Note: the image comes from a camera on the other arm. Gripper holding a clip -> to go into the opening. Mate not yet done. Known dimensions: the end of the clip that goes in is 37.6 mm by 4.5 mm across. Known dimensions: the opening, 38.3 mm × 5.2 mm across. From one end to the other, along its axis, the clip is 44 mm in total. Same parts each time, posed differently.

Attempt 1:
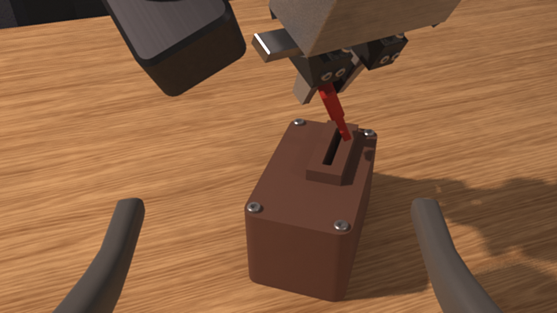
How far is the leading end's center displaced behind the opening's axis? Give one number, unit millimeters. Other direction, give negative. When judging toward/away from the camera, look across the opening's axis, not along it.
+10.0
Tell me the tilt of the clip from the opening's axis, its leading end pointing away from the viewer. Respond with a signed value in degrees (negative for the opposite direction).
+21.9
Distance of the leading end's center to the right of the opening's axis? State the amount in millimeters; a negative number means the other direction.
+2.1
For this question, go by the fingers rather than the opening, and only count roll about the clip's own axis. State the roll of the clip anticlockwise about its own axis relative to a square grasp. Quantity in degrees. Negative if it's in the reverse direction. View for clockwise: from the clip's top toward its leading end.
-27.3
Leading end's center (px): (339, 118)
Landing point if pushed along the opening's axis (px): (338, 136)

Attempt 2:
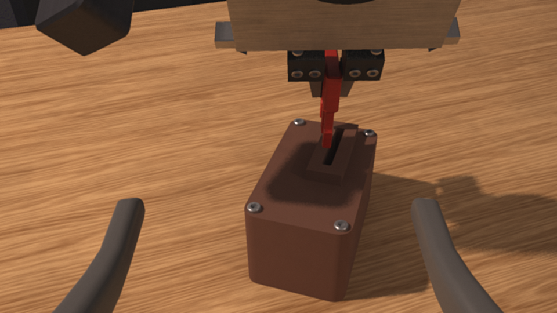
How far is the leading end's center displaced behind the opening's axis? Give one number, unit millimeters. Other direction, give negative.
+1.0
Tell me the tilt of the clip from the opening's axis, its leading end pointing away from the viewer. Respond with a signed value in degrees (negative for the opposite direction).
+0.3
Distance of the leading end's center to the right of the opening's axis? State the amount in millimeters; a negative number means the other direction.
-5.6
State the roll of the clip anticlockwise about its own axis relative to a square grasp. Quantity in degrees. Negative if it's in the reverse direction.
0.0
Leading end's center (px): (324, 130)
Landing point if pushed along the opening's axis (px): (324, 144)

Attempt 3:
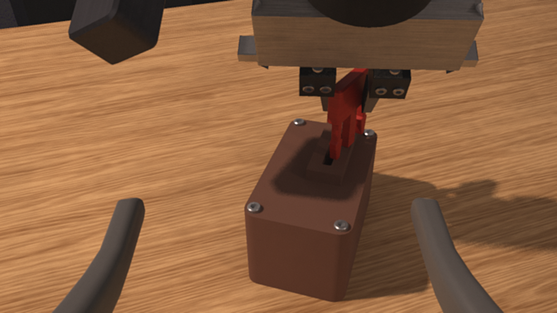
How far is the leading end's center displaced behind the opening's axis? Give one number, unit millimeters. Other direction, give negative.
+2.2
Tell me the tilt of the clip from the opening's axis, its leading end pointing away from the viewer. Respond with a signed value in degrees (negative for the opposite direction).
0.0
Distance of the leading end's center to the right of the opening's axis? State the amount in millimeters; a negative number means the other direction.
+7.6
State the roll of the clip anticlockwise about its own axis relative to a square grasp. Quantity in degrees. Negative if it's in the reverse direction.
-29.8
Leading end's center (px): (347, 144)
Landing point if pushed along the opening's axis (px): (347, 144)

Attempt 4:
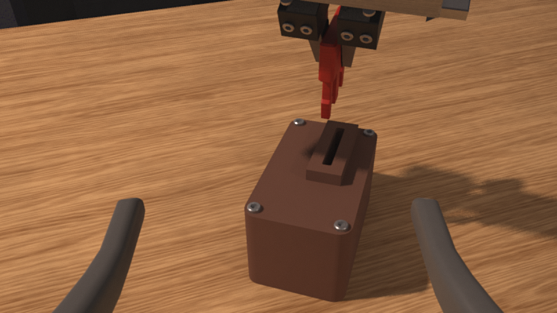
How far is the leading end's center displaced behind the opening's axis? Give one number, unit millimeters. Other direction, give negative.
-2.1
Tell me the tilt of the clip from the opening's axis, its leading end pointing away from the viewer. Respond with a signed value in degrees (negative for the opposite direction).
+6.1
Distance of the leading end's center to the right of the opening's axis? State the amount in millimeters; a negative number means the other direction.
-2.5
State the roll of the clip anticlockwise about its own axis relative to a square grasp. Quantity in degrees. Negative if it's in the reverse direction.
+0.2
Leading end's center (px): (332, 99)
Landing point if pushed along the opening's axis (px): (329, 147)

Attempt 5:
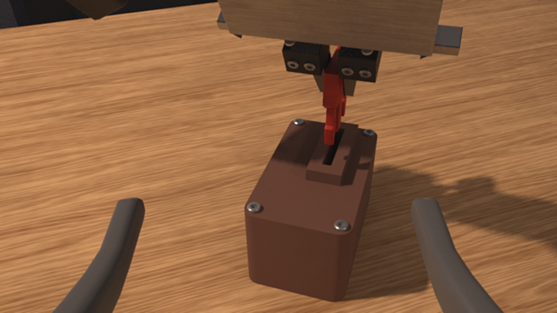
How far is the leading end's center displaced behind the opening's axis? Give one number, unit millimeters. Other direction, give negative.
0.0
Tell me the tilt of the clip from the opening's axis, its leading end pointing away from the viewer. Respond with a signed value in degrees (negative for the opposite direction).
0.0
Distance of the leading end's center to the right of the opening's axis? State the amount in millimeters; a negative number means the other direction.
0.0
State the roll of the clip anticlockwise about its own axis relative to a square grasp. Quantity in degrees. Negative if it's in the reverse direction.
0.0
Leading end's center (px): (335, 128)
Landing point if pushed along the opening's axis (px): (333, 145)

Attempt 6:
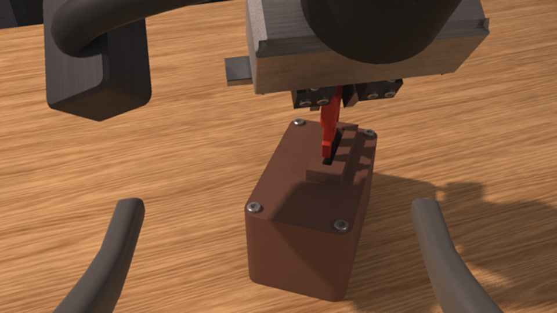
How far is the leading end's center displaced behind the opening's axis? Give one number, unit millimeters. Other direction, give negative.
+1.6
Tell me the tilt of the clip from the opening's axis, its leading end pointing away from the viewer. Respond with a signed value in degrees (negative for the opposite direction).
+8.8
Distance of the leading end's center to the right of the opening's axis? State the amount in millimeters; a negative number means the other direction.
-2.2
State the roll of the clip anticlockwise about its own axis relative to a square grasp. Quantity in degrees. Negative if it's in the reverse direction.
-22.9
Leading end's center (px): (330, 136)
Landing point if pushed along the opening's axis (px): (330, 143)

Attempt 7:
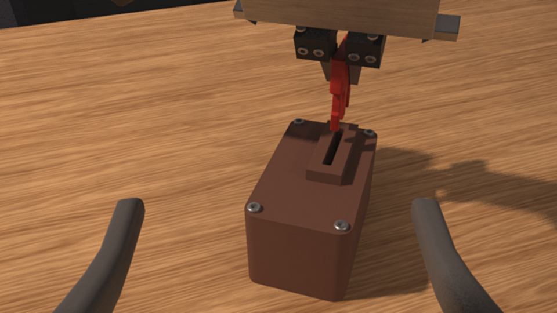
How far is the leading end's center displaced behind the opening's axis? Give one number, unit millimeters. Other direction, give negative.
+17.7
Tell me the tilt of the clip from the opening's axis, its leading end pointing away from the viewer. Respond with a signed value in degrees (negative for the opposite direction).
-2.8
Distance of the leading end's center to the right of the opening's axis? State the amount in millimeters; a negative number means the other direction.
+2.3
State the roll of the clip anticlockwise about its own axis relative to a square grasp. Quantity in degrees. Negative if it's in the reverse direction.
0.0
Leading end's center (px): (339, 116)
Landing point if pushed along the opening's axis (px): (339, 128)

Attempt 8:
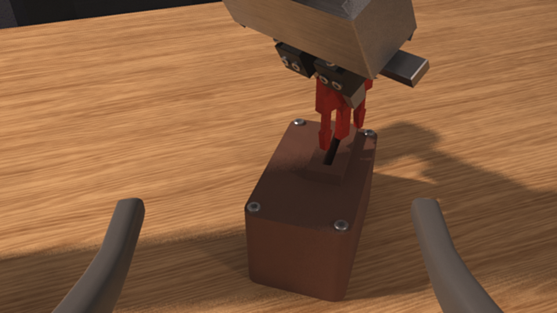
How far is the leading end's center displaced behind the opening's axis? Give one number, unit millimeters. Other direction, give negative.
-0.6
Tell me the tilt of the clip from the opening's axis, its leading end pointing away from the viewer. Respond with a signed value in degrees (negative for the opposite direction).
0.0
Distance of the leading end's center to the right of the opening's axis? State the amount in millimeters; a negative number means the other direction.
+4.0
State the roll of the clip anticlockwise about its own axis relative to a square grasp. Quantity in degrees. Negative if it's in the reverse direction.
+3.2
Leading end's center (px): (341, 136)
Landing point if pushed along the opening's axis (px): (341, 146)
